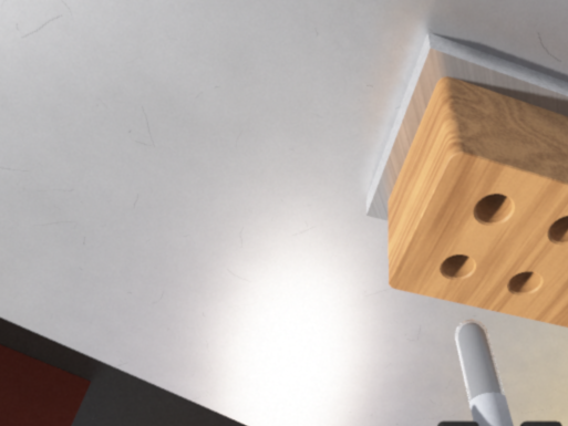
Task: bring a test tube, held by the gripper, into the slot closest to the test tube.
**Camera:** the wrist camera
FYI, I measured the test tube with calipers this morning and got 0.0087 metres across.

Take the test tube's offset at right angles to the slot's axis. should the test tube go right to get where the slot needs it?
no
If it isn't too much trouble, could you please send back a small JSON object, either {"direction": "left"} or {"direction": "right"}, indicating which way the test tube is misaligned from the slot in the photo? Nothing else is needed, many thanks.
{"direction": "right"}
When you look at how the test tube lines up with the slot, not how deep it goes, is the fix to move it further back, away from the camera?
Yes
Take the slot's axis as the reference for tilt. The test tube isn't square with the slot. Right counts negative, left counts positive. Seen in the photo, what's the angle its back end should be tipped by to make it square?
4°
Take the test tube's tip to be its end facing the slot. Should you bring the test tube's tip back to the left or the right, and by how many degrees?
The right, 4°
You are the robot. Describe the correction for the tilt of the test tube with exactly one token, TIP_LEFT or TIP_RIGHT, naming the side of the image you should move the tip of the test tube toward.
TIP_RIGHT
